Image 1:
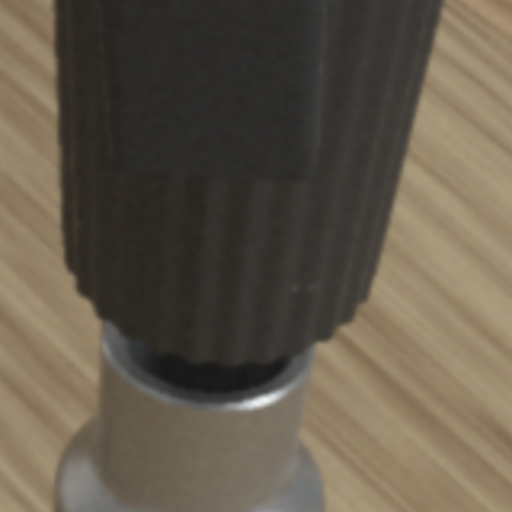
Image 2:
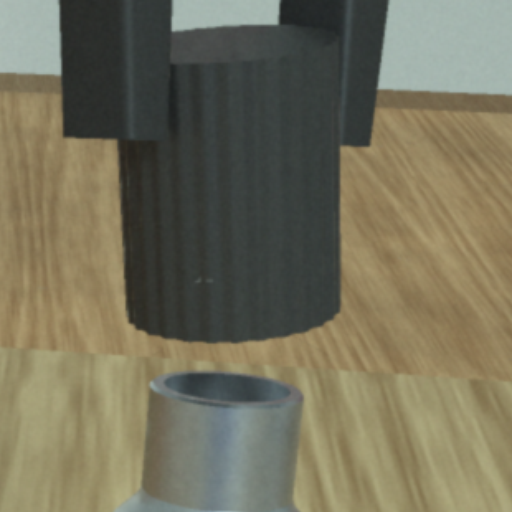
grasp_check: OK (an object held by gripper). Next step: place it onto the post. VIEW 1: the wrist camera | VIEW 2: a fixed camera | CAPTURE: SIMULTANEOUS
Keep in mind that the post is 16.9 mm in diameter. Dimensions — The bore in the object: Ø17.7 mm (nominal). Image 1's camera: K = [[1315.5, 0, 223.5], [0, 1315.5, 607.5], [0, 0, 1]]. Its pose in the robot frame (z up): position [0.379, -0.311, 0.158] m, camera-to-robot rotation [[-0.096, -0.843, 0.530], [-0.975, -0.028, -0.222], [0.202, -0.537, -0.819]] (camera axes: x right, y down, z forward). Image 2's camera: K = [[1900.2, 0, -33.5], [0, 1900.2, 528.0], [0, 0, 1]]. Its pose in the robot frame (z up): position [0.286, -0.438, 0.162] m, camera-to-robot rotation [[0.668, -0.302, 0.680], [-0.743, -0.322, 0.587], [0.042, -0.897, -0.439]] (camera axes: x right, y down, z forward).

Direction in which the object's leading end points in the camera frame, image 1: [-0.08, 0.50, 0.86]
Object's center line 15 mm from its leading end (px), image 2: (228, 173)
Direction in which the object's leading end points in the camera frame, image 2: [0.08, 0.92, 0.39]
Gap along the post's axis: 9 mm
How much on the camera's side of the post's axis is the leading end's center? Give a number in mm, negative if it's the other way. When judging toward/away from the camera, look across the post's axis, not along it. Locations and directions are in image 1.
0
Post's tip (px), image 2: (226, 387)
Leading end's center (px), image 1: (221, 244)
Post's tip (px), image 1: (208, 334)
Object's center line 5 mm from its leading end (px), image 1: (226, 191)
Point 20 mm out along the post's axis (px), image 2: (244, 203)
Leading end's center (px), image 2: (232, 310)
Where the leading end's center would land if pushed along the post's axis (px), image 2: (225, 387)
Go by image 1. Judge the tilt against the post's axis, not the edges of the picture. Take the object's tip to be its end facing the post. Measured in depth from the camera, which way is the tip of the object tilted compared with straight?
Away from the camera
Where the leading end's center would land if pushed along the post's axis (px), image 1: (210, 337)
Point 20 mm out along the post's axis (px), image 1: (235, 94)
